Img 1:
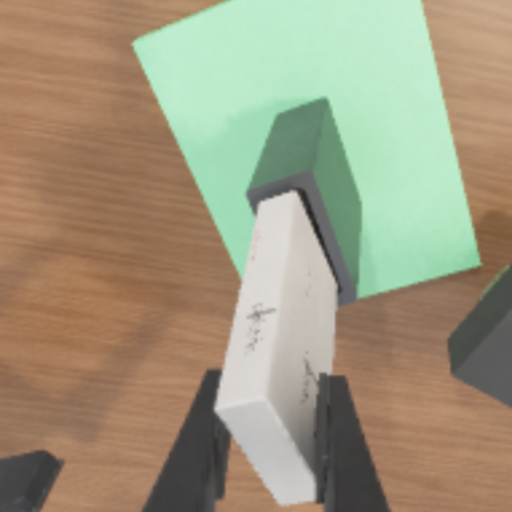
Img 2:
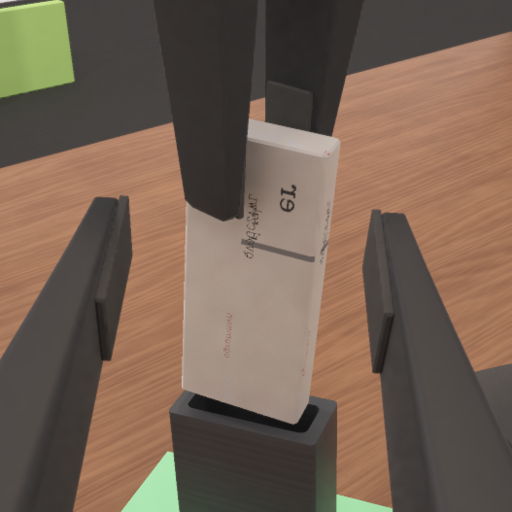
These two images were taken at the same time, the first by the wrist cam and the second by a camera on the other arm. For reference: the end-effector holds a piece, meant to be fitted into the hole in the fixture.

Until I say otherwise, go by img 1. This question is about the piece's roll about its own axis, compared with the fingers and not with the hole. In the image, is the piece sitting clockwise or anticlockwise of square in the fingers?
anticlockwise

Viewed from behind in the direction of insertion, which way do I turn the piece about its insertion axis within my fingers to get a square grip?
Clockwise

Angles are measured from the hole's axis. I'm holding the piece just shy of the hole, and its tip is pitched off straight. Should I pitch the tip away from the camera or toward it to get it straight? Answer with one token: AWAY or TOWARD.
AWAY

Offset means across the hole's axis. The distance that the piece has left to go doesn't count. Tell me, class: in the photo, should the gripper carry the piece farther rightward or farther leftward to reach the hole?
It should carry it farther rightward.

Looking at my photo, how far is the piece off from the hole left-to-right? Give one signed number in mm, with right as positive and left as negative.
-1.4 mm

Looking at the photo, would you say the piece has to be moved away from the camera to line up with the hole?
Yes

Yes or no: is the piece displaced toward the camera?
Yes

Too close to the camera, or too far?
Too close.

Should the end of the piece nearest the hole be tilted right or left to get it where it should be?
right

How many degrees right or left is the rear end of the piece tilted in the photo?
2.2° right.
